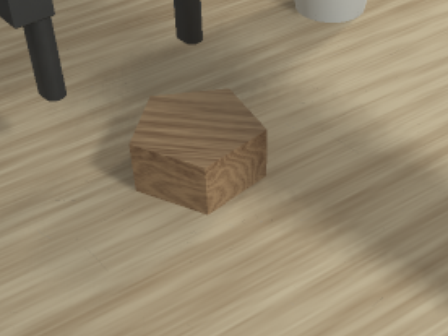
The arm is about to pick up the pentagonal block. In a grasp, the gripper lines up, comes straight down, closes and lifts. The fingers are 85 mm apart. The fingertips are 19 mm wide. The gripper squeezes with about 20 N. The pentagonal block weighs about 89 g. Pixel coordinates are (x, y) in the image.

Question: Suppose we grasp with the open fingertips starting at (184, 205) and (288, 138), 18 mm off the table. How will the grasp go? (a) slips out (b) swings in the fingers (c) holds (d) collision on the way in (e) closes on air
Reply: c
